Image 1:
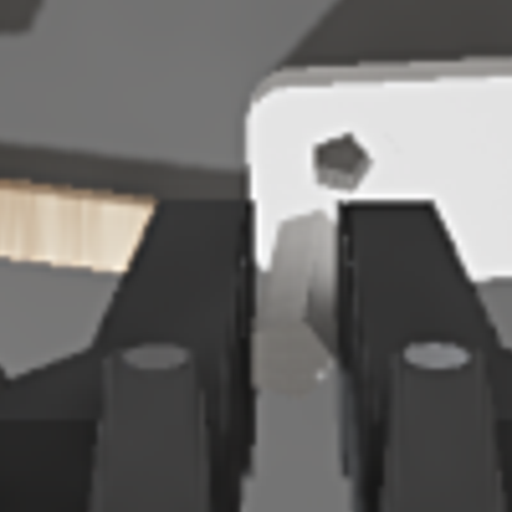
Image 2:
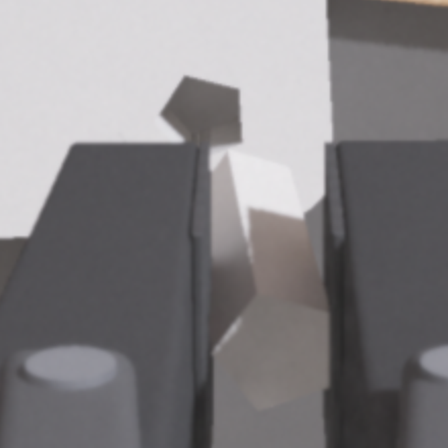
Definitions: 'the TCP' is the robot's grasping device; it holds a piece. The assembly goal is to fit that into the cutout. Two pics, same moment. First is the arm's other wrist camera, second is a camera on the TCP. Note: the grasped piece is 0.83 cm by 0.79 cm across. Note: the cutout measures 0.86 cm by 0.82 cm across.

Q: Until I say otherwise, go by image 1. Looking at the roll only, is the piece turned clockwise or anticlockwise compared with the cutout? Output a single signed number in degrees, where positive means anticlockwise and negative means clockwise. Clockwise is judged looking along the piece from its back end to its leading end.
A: -3
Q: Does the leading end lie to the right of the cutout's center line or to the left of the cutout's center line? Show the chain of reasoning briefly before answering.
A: Leading end at (311, 242), cutout at (341, 163)
Gap along the axis ≈ 29.2 mm
Pushed straight in, it lands at (313, 173)
Its miss has a component of 27.4 px to the left
Scale that way ≈ 7.6 px/mm
Offset = 27.4 / 7.6 = 3.6 mm
Answer: Left
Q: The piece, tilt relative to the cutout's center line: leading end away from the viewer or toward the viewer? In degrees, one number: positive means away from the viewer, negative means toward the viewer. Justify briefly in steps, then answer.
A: Leading end at (311, 242)
30 mm back along its center line: (292, 341)
If it were straight, that would be at (307, 339)
The difference has a component of 2.4 px away from the viewer
At about 9.7 px/mm, that's 2.4 / 9.7 = 0.2 mm
Its back end leans asin(0.2 / 30) = 0° that way
Answer: 0
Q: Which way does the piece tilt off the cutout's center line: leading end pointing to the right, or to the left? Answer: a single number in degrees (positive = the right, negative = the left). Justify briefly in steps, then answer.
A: Leading end at (311, 242)
30 mm back along its center line: (292, 341)
If it were straight, that would be at (307, 339)
The difference has a component of 15.0 px to the left
At about 10.37 px/mm, that's 15.0 / 10.37 = 1.4 mm
Its back end leans asin(1.4 / 30) = 3° that way, so its leading end points to the right
Answer: 3
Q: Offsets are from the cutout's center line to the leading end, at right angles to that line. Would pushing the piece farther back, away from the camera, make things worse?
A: Yes
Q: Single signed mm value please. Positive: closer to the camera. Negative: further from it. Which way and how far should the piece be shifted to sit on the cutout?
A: 1.4
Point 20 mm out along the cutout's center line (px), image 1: (342, 208)
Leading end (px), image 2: (245, 198)
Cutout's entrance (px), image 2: (202, 118)
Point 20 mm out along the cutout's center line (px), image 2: (201, 181)
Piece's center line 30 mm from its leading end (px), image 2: (273, 328)
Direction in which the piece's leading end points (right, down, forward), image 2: [-0.06, -0.25, 0.97]
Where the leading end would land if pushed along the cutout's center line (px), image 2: (240, 103)
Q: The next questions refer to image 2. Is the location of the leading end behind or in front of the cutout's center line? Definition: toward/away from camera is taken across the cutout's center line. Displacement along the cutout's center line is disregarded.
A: In front
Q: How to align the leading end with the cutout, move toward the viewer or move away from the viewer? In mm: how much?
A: Away, 1.3 mm
